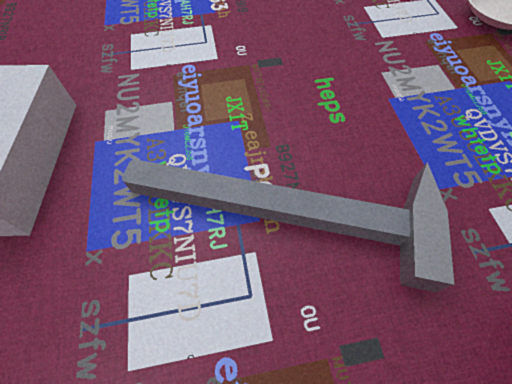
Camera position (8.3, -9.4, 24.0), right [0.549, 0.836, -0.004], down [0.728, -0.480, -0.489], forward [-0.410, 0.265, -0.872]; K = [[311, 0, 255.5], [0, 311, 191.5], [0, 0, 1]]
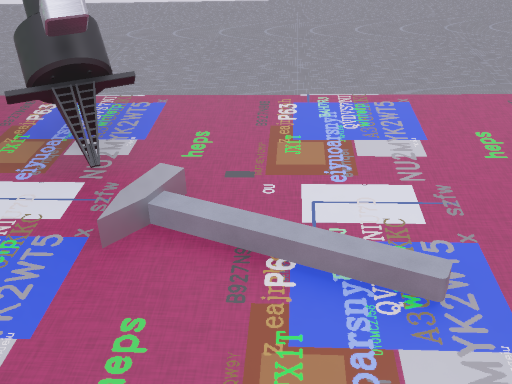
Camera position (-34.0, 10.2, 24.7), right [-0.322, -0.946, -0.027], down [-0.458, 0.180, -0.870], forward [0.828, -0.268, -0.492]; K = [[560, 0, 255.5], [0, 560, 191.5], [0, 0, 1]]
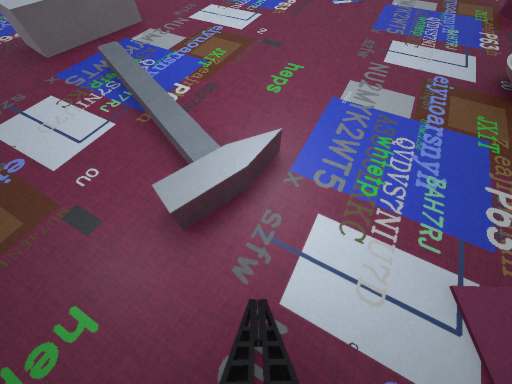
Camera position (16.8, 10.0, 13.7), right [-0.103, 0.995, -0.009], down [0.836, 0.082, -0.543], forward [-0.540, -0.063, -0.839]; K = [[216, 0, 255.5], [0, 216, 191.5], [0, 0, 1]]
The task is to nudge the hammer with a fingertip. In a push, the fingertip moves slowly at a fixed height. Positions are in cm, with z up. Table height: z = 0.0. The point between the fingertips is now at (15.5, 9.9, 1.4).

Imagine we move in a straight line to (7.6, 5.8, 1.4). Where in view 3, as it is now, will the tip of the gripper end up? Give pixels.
(211, 174)

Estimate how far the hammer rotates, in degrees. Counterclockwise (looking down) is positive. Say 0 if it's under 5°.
0
